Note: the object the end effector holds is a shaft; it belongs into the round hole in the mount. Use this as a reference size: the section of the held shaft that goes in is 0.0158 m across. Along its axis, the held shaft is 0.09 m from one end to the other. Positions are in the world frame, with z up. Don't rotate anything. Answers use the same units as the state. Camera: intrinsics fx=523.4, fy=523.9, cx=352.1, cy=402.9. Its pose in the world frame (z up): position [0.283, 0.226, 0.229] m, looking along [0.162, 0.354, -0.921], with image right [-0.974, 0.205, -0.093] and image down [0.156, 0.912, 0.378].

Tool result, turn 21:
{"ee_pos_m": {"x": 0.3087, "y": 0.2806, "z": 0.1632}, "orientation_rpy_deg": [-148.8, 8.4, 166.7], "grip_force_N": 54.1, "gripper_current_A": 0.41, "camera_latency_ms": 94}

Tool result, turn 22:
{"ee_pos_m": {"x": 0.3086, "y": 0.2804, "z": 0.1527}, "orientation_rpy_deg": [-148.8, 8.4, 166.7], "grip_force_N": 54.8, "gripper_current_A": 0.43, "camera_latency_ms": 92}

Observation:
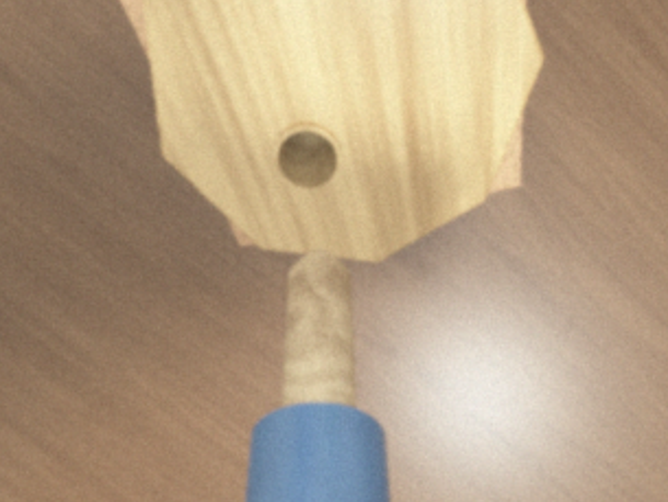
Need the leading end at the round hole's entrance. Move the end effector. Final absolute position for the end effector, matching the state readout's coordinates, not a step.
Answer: {"x": 0.3117, "y": 0.2549, "z": 0.1193}

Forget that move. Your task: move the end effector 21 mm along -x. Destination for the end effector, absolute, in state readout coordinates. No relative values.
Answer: {"x": 0.2876, "y": 0.2804, "z": 0.1527}

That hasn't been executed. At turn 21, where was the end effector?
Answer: {"x": 0.3087, "y": 0.2806, "z": 0.1632}

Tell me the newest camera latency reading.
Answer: 92 ms
